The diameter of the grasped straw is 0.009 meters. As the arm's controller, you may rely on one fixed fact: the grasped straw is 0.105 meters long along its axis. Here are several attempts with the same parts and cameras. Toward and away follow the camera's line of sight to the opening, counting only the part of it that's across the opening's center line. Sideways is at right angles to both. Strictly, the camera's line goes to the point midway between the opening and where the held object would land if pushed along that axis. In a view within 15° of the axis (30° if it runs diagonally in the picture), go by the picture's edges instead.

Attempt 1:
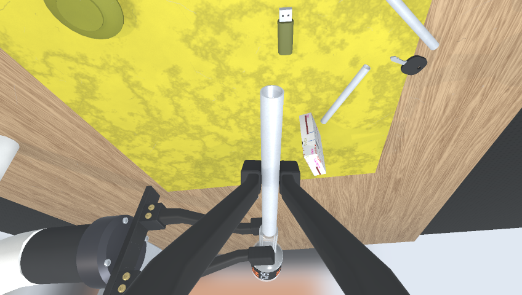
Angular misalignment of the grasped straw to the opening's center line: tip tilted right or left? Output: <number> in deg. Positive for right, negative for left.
1.6

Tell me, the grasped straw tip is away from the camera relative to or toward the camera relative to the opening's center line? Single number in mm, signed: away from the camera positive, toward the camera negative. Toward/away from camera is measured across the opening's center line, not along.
-6.2
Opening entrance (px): (268, 230)

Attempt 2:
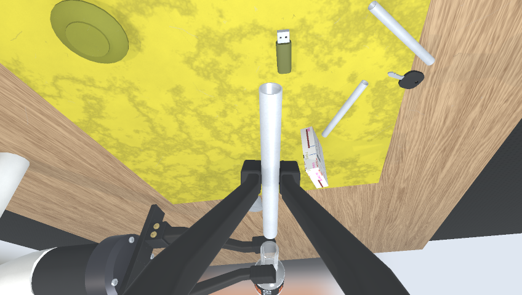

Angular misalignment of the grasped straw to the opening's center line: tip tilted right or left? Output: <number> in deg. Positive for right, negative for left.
0.6

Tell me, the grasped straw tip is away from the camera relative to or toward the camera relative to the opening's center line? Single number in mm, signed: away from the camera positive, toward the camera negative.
-1.4

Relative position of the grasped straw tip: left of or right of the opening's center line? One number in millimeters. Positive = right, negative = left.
0.1
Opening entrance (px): (269, 249)

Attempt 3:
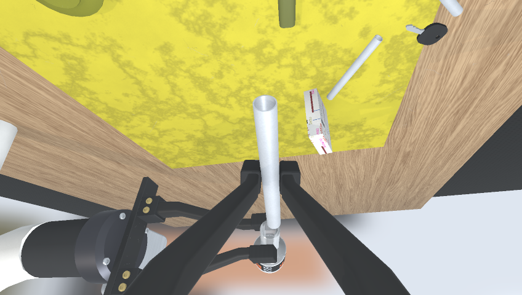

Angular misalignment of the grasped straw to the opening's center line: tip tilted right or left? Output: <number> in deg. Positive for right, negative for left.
3.0

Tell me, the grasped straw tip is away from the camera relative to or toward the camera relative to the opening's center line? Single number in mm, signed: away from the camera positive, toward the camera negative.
4.2

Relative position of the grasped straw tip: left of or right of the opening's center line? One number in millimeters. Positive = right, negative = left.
2.3
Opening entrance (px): (270, 229)

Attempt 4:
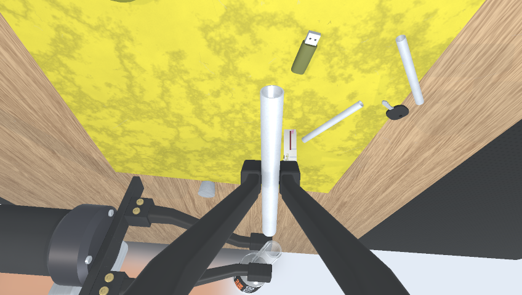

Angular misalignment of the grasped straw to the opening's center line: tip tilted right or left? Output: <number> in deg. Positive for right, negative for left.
19.4

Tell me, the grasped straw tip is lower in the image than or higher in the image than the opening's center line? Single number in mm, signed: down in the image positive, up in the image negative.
-2.6

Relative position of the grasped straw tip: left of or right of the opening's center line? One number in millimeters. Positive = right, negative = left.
-11.0
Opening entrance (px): (273, 249)

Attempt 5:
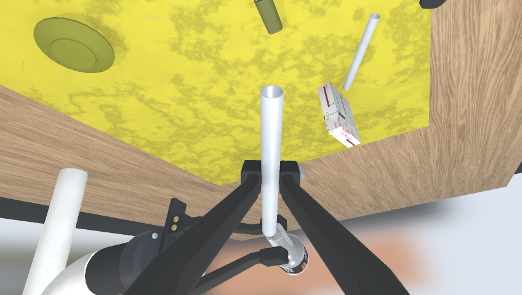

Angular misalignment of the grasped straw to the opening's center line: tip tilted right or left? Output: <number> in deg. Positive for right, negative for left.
-16.4

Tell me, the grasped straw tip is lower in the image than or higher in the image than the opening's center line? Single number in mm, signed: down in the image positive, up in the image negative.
1.8

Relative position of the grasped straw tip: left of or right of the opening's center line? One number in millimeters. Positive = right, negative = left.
-1.0
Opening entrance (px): (273, 231)

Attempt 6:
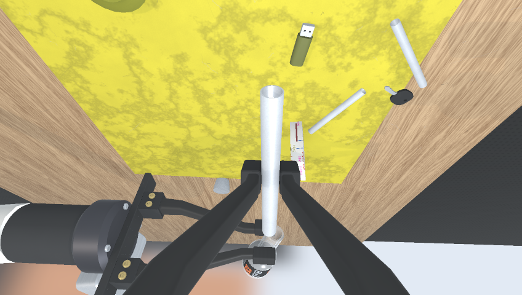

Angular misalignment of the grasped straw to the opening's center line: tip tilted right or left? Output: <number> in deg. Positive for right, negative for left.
13.8

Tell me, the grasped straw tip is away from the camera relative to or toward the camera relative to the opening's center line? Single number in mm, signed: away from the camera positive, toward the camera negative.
-15.1

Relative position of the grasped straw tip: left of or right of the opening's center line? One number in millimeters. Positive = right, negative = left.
-4.7
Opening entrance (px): (275, 233)

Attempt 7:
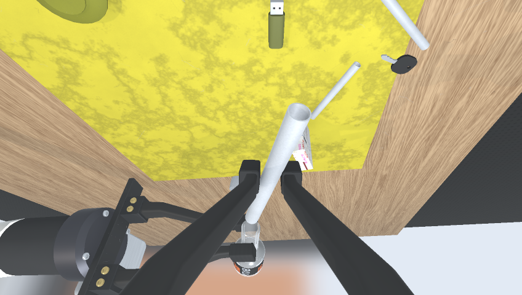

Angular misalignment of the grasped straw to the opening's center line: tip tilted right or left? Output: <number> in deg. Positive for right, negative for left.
-7.7

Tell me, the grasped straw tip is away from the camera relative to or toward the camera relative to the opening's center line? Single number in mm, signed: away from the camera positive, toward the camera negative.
2.1

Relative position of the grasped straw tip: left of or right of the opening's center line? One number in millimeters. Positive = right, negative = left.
0.2
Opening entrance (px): (250, 227)

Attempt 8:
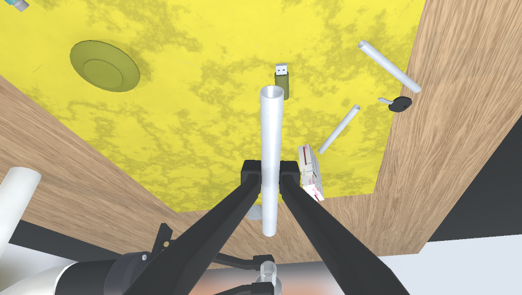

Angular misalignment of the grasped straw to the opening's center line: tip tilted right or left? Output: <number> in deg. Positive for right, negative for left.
0.0

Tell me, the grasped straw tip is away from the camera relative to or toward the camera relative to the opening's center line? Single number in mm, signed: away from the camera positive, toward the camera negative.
0.0

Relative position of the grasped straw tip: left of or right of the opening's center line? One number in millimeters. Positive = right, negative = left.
0.0
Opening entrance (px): (268, 268)
